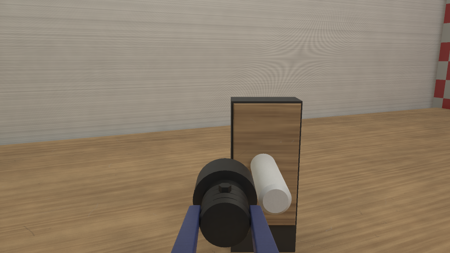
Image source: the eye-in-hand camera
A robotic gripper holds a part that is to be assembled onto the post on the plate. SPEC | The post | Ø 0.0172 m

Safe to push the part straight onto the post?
Not yet. Shift the part 2.37 cm right and 1.39 cm to the far side. Then push it straight on.
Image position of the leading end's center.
[224, 185]
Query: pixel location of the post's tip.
[275, 201]
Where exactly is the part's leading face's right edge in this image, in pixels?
[253, 180]
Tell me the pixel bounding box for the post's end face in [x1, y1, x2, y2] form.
[262, 189, 288, 213]
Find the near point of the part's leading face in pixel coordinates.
[219, 158]
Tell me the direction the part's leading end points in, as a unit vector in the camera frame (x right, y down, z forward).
[0.00, -0.21, 0.98]
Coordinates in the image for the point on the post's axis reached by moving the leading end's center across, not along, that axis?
[276, 202]
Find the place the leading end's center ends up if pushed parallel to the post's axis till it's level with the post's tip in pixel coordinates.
[224, 184]
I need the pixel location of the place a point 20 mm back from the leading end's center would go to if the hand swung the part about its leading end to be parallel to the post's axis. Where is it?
[224, 203]
